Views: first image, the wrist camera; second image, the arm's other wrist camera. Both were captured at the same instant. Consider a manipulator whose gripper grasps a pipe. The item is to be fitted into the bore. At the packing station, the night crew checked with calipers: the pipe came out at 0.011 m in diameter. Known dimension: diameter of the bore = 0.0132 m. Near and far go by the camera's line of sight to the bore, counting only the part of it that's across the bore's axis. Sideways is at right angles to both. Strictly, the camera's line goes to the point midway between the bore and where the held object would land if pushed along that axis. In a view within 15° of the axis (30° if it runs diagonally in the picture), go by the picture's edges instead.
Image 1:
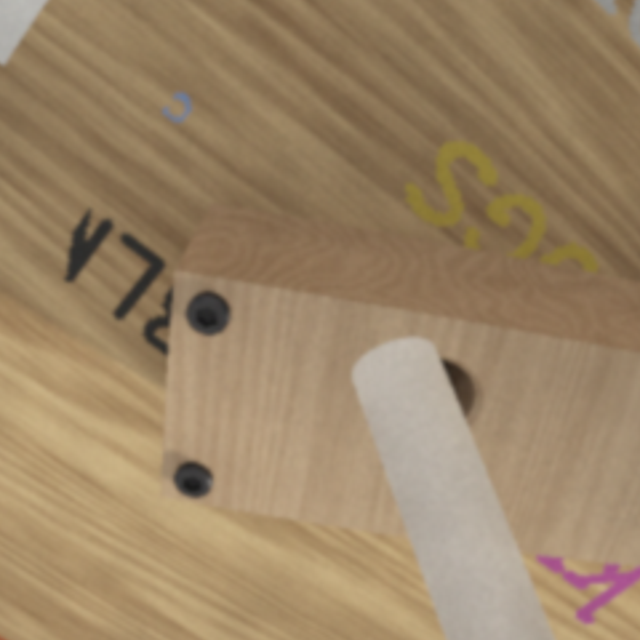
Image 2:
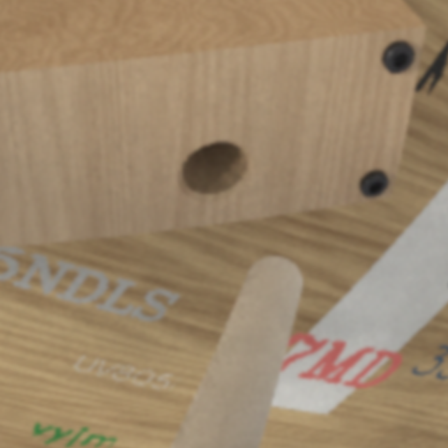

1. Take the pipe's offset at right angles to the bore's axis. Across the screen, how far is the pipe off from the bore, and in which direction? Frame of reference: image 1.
5.1 mm to the left
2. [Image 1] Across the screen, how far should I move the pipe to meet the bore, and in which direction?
5.1 mm to the right
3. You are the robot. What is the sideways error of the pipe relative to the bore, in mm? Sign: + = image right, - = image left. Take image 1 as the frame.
-5.1 mm
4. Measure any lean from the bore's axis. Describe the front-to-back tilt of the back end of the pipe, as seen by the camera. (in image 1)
Leaning away from the camera
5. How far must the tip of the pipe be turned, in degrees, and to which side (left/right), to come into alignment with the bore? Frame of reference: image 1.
18 degrees, right
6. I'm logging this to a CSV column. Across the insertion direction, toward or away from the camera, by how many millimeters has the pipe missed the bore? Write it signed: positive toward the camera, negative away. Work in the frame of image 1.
16.6
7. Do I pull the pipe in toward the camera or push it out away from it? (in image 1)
Push it out away from the camera, 16.6 mm.
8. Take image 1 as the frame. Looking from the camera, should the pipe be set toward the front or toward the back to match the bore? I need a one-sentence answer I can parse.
It should be set toward the back.
